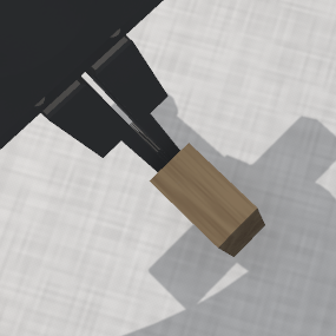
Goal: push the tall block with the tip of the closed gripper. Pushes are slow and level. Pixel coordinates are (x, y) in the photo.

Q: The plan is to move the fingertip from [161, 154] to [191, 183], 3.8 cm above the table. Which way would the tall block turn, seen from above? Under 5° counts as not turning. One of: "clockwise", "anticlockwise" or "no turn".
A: no turn
